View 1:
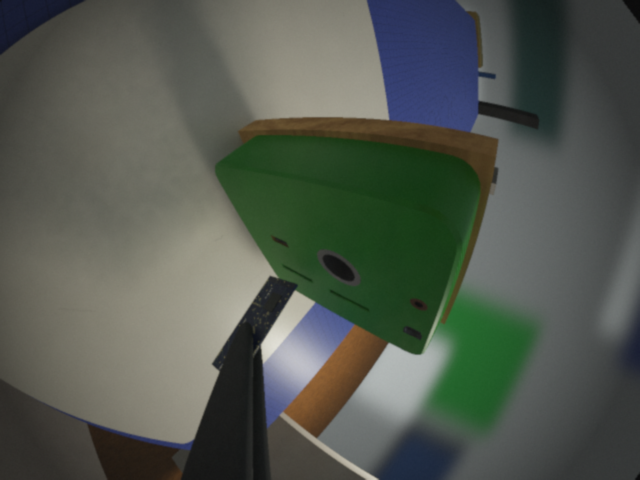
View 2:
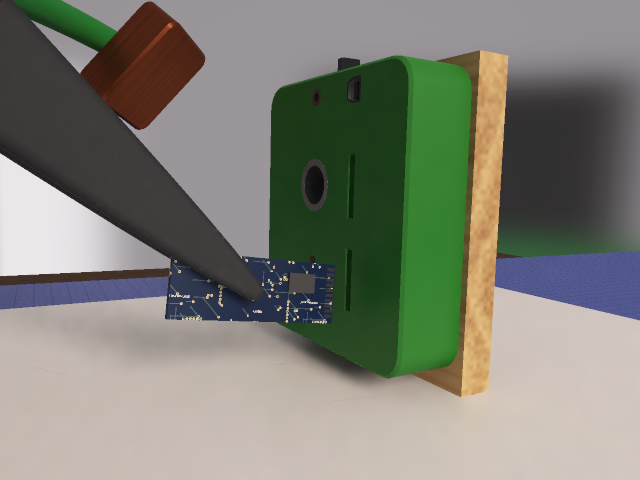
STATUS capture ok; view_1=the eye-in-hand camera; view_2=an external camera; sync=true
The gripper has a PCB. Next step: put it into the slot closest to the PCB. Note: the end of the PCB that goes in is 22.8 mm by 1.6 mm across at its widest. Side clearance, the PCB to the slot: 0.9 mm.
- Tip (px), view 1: [283, 280]
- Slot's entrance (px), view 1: [296, 273]
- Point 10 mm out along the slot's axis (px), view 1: [285, 285]
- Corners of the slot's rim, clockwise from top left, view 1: [281, 263], [311, 279], [313, 283], [283, 267]
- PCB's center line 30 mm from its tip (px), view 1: [256, 322]
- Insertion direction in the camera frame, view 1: [0.61, -0.69, 0.40]
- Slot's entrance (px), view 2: [347, 280]
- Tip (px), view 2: [332, 294]
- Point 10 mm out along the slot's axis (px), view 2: [326, 282]
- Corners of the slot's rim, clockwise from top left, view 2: [346, 249], [351, 250], [349, 311], [344, 309]
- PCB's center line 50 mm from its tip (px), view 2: [214, 286]
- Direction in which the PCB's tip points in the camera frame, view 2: [0.82, 0.10, 0.56]
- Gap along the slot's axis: 8 mm
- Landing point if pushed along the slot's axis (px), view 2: [348, 292]
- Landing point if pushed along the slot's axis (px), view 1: [291, 271]

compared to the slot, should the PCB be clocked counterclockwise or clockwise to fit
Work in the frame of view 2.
clockwise

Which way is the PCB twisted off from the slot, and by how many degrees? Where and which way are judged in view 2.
Counterclockwise, 7°

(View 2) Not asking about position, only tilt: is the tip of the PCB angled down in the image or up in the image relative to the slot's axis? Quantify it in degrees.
Down, 7°

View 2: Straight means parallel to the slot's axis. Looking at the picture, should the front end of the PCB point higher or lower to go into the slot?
higher
